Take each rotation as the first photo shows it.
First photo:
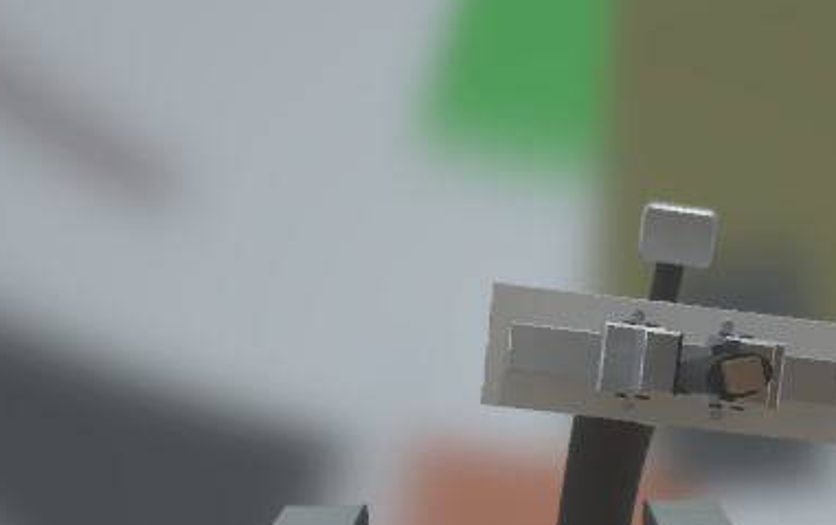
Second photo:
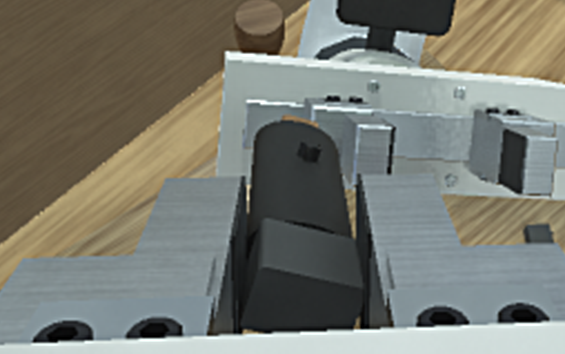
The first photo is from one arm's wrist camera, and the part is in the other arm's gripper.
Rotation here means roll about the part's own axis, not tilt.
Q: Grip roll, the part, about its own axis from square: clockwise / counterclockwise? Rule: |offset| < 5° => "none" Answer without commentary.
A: Counterclockwise
